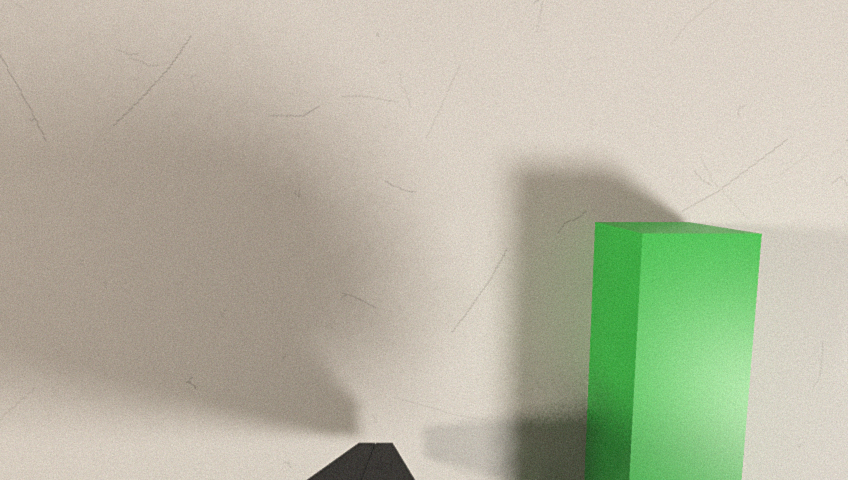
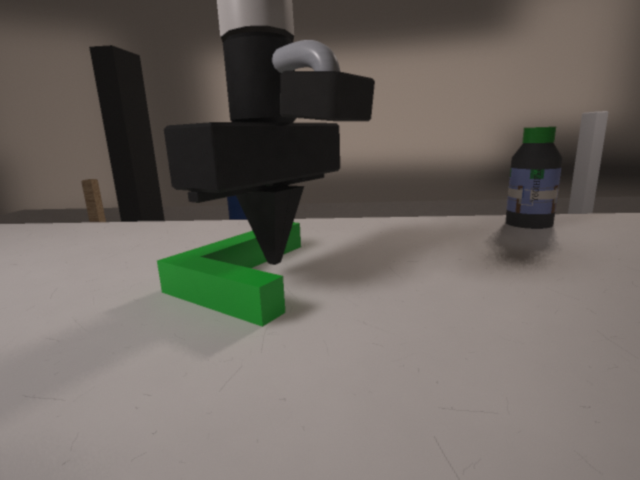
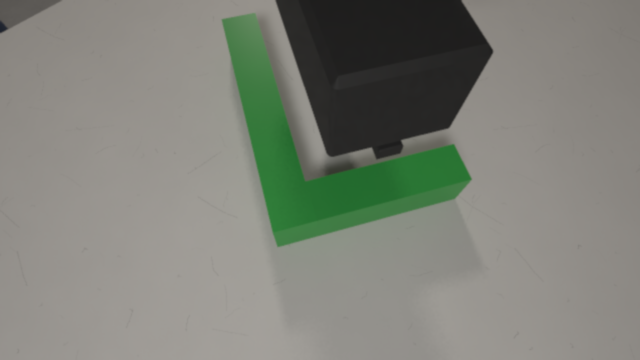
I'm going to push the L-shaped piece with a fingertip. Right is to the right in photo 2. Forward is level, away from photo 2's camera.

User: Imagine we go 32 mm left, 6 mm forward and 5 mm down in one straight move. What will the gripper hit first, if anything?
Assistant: The L-shaped piece
